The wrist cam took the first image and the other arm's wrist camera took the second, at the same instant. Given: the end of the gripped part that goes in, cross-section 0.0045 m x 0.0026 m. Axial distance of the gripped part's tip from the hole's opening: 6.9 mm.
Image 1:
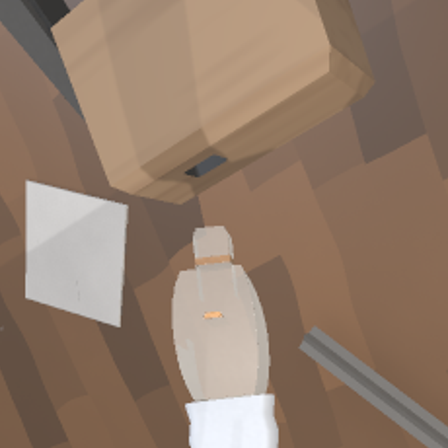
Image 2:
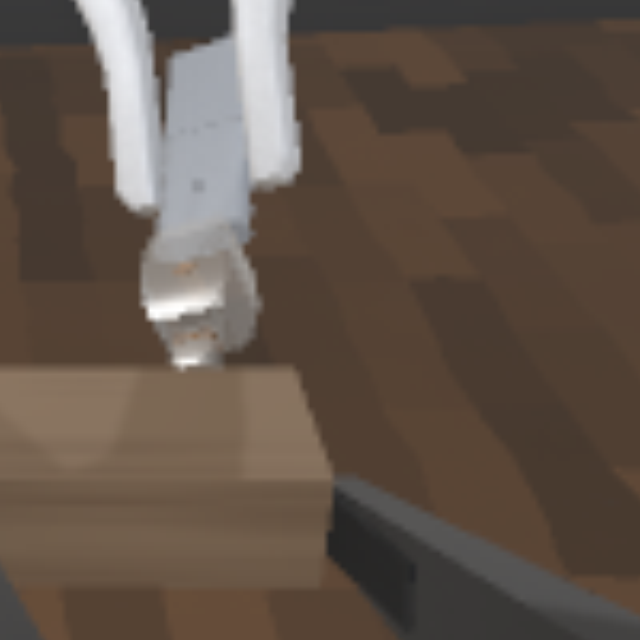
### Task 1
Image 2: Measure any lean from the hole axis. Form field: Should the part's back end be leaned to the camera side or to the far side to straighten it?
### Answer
The back end should be leaned 9° to the far side.
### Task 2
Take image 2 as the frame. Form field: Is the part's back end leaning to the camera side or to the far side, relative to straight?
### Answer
The back end leans 9° to the camera side.
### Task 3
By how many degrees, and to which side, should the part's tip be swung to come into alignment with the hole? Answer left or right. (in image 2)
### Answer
11 degrees, right
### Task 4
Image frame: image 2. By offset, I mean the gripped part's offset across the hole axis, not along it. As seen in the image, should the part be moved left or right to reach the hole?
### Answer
Left
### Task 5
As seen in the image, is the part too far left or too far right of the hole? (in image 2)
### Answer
Too far right
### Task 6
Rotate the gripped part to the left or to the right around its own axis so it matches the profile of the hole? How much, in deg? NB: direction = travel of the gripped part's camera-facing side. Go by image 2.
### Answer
25° right
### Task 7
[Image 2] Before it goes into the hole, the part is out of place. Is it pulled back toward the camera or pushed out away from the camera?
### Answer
Pushed out
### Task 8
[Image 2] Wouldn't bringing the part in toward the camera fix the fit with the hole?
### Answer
Yes
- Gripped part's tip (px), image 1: [211, 229]
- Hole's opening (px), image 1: [205, 166]
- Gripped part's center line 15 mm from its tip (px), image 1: [224, 346]
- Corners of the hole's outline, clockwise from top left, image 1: [182, 173], [213, 154], [229, 159], [198, 177]
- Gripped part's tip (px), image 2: [194, 371]
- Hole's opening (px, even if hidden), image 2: [178, 404]
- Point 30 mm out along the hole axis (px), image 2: [145, 266]
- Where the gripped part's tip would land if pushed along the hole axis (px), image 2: [203, 406]
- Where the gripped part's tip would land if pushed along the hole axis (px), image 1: [192, 176]
